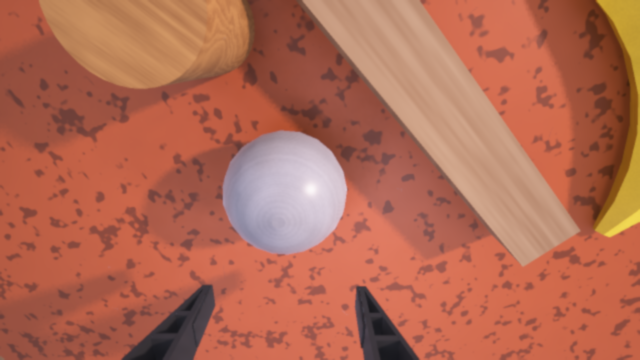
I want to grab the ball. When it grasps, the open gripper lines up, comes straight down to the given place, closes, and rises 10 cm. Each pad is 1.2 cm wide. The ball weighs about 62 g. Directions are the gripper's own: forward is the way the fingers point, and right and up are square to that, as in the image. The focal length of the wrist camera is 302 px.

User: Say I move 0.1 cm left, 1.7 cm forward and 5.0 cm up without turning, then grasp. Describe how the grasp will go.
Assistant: It's held firmly, and lifts cleanly.

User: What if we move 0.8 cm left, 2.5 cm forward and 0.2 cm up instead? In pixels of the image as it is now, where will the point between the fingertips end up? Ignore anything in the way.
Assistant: [273, 258]

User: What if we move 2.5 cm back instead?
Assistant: [278, 342]

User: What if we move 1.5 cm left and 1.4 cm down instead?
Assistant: [253, 317]
